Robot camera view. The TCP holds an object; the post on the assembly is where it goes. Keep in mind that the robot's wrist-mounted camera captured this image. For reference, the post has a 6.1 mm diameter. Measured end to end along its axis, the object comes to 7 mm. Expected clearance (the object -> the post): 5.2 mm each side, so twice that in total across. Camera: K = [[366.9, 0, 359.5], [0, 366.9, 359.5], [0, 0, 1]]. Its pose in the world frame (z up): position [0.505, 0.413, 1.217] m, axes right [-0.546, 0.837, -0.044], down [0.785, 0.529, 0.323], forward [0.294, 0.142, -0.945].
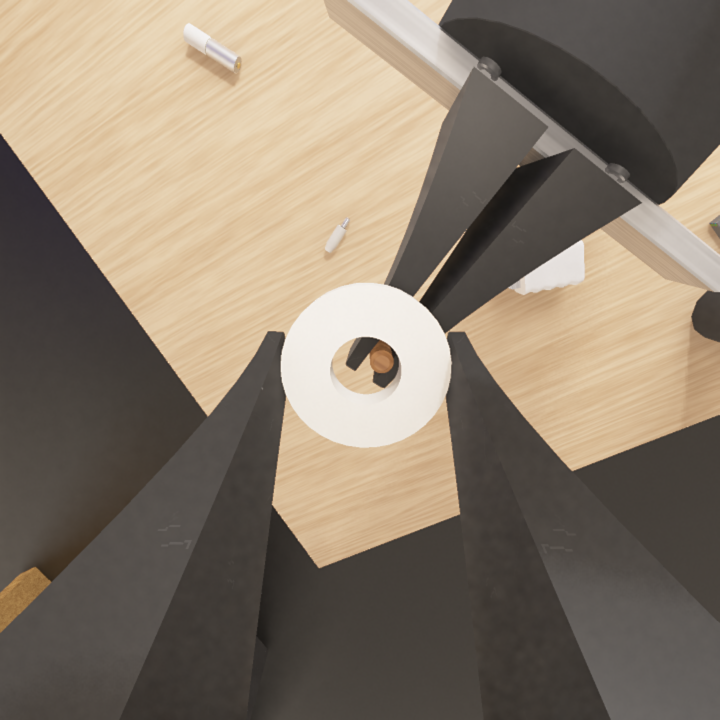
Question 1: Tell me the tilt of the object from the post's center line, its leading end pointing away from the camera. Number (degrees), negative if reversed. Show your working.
If it were straight, the object would be seen about 17° from end-on
It's seen about 17° from end-on
Its back end leans 17 - 17 = 0°
Final answer: 0
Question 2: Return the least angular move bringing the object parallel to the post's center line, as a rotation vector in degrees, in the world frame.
[0, 0, 0]
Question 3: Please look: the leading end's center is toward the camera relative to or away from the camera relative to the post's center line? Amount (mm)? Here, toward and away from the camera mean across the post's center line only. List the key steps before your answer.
Leading end at (365, 363), post at (381, 363)
Gap along the axis ≈ 2.3 mm
Pushed straight on, it lands at (365, 360)
Its miss has a component of 3.7 px toward the camera
Scale that way ≈ 3.79 px/mm
Offset = 3.7 / 3.79 = 1.0 mm
Final answer: 1.0 mm toward
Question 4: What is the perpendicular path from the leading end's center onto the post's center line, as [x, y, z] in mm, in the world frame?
[-1.7, 3.8, -0.1]
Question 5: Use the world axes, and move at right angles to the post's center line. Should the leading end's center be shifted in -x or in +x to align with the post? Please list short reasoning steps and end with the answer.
Move right ≈ 4.0 mm, along [-0.61, 0.79, -0.03]
Move away from the camera ≈ 1.0 mm, along [0.79, 0.61, 0.04]
x: 4.0 × -0.61 + 1.0 × 0.79 = -1.6 mm
Final answer: -x
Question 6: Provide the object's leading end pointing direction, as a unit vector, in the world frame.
[0.05, 0.00, -1.00]
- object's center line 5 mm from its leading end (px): (365, 369)
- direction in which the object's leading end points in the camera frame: [0.01, -0.28, 0.96]
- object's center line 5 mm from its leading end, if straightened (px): (365, 369)
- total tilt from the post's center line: 0°
